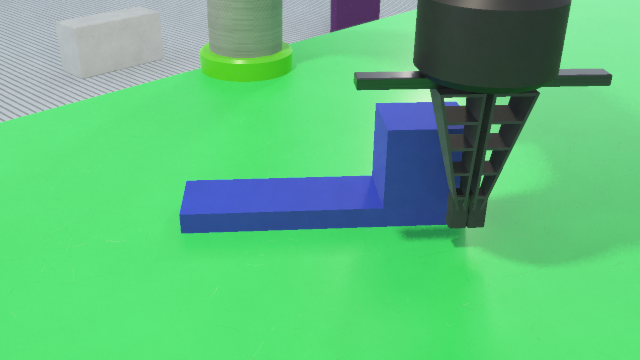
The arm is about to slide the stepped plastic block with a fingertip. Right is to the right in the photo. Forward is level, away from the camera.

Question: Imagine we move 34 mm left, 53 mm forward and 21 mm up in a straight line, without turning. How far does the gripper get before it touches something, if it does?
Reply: About 18 mm
